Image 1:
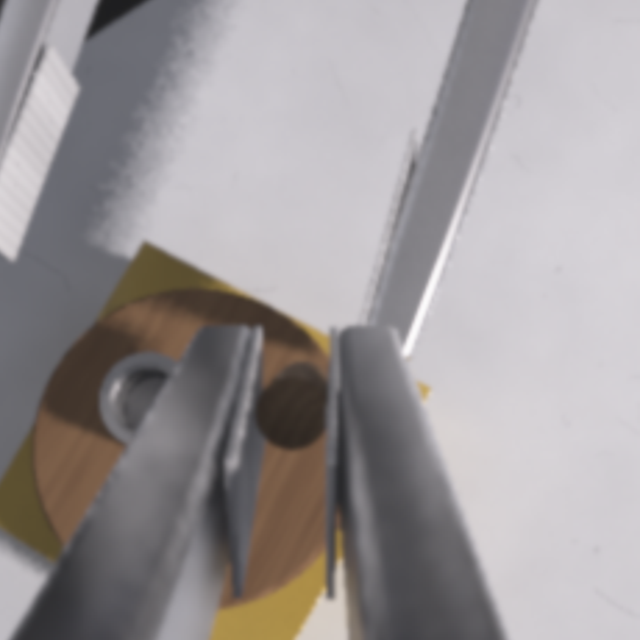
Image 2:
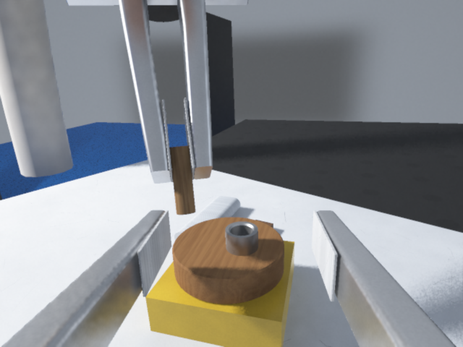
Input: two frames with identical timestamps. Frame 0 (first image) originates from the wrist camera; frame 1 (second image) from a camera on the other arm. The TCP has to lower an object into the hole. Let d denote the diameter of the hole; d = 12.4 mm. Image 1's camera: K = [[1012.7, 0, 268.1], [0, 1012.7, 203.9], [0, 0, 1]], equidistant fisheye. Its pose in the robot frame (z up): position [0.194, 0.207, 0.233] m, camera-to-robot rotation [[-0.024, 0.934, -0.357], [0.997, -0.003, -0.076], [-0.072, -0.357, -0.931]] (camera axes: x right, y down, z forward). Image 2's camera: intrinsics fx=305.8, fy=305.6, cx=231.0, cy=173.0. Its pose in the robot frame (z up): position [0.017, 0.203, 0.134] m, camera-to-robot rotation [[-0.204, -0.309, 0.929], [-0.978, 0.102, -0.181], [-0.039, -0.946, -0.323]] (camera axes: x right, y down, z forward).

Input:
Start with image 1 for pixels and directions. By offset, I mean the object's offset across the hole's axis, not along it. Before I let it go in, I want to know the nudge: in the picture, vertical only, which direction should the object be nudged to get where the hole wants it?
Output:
Up

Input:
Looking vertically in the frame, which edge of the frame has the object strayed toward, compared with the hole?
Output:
The bottom edge

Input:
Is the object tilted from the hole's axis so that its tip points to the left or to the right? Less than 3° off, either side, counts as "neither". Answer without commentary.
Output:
neither

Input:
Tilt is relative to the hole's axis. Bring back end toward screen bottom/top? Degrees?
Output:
Toward screen top, 16°
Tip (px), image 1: [302, 391]
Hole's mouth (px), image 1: [147, 399]
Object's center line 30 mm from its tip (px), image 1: [293, 410]
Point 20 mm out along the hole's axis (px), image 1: [124, 378]
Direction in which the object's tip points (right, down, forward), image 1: [0.08, 0.09, 0.99]
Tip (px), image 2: [186, 212]
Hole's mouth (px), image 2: [241, 229]
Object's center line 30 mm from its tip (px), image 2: [180, 155]
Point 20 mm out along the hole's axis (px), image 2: [240, 195]
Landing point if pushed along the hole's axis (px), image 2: [188, 236]
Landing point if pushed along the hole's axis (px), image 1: [305, 404]

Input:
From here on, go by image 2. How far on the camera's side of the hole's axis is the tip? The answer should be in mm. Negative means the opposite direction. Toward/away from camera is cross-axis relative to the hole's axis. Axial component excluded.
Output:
+3

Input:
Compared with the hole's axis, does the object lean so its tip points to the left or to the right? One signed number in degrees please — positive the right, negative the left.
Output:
+2
